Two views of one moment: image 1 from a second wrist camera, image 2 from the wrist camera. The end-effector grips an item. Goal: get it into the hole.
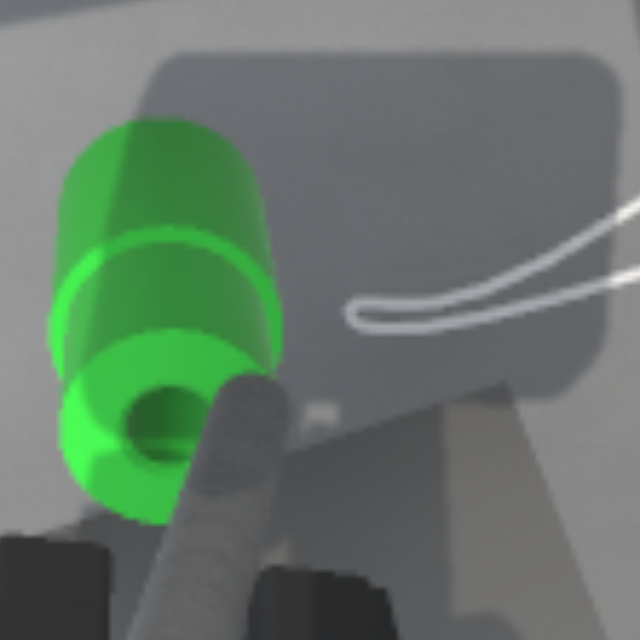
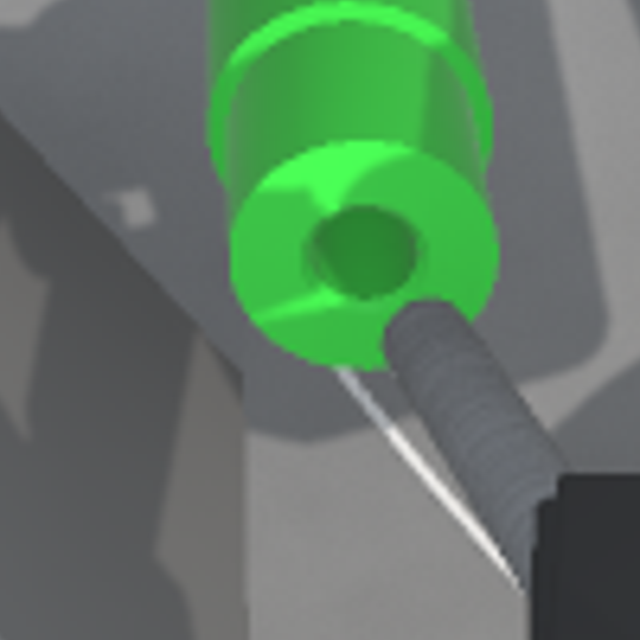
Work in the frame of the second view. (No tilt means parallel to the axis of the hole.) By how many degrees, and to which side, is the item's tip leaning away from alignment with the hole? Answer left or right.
11 degrees, left
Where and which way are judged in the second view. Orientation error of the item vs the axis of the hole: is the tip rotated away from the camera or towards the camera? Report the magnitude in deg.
10° away
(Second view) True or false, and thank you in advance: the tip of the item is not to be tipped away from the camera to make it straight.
True
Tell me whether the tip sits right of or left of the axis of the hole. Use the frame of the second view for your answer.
right
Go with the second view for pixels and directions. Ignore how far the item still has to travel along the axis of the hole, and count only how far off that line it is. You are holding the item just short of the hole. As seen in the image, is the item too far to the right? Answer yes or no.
Yes
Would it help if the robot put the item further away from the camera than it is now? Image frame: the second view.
No
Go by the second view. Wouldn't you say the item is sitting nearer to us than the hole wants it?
No
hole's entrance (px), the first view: (171, 430)
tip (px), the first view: (251, 411)
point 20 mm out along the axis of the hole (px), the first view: (175, 524)
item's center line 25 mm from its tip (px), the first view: (231, 480)
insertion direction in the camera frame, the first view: [-0.03, -0.55, 0.84]
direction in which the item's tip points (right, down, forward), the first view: [0.12, -0.35, 0.93]
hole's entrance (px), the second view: (365, 260)
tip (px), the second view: (426, 340)
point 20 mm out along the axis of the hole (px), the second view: (377, 384)
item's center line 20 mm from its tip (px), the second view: (483, 429)
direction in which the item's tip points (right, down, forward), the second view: [-0.34, -0.49, 0.80]
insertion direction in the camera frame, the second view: [-0.16, -0.66, 0.73]
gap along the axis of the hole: 2.4 mm
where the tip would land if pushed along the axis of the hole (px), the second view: (424, 327)
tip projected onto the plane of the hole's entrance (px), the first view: (249, 401)
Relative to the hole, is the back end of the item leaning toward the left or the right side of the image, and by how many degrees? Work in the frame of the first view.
Toward the left side, 7 degrees
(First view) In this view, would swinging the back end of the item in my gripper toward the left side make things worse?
Yes
